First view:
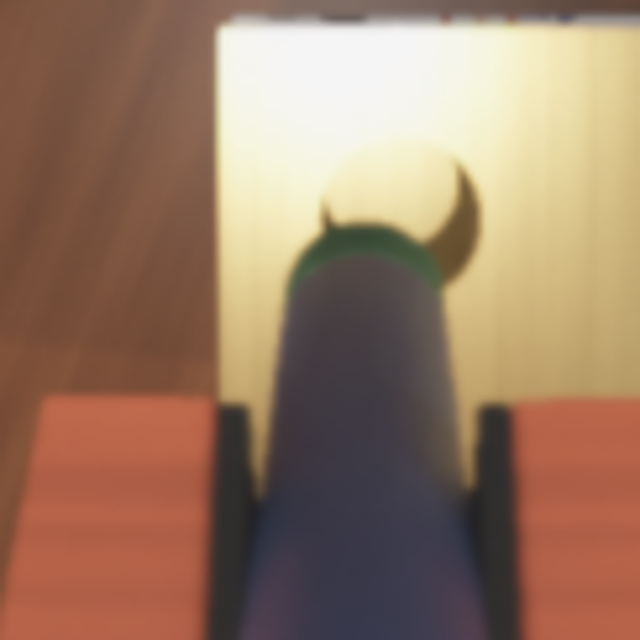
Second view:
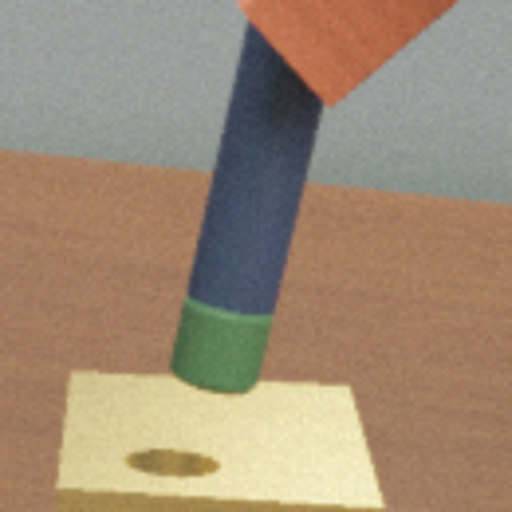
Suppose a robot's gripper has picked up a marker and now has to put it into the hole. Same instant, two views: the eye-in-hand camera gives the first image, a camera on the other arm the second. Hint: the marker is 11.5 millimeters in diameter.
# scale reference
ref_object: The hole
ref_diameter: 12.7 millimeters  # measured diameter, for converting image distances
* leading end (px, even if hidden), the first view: (363, 293)
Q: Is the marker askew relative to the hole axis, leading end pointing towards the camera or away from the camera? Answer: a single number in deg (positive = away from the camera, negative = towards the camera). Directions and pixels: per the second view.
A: 0
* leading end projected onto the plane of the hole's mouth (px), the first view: (362, 276)
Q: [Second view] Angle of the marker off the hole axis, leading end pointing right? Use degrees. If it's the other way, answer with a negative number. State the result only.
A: -9
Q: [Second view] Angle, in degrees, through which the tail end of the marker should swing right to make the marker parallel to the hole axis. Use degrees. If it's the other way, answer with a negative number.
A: -9
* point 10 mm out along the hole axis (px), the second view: (176, 389)
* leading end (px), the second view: (211, 383)
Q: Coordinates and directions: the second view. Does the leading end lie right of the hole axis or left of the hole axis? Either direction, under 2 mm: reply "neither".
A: right
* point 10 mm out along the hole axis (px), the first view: (404, 231)
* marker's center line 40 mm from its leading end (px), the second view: (281, 79)
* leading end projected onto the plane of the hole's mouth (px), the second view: (205, 471)
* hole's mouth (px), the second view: (172, 463)
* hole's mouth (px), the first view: (401, 219)
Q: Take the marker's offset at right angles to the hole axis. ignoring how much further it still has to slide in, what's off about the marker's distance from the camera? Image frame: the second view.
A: it's too close
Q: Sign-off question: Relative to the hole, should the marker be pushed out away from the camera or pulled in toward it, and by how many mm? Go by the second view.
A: Out away from the camera, 2.8 mm
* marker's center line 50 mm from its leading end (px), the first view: (363, 548)
